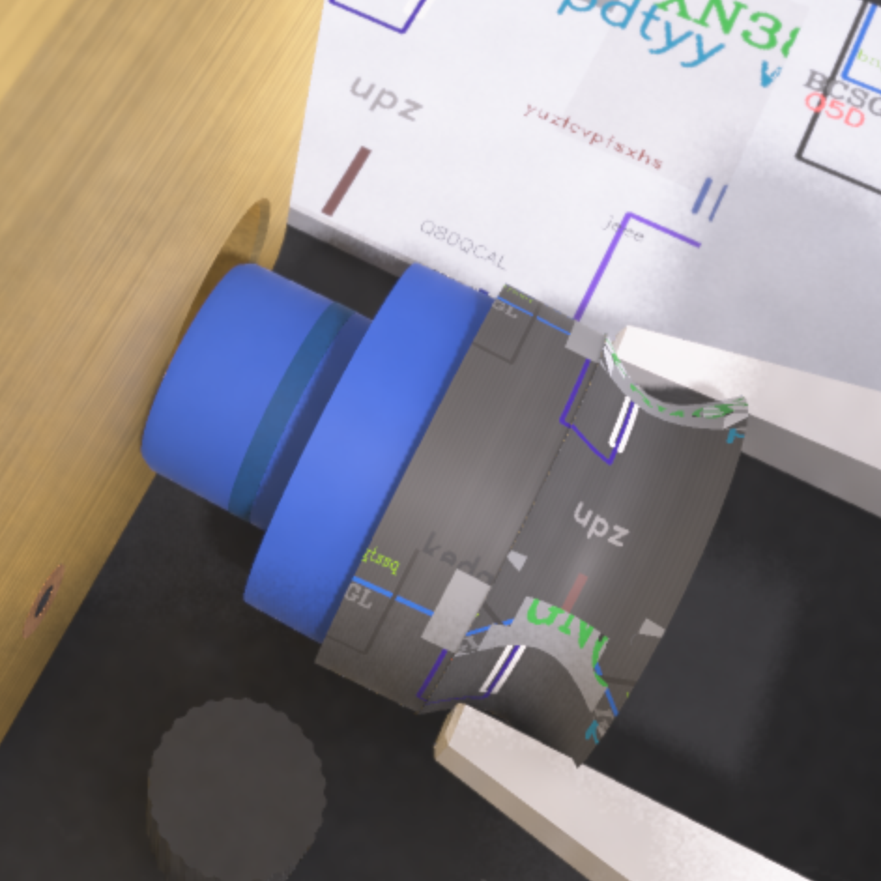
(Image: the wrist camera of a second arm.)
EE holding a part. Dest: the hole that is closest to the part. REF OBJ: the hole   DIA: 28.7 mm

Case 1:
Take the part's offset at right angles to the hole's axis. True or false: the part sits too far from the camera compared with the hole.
False

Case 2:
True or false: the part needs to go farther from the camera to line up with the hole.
True

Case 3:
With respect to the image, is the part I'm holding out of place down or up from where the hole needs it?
down

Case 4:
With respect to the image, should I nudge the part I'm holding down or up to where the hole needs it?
up
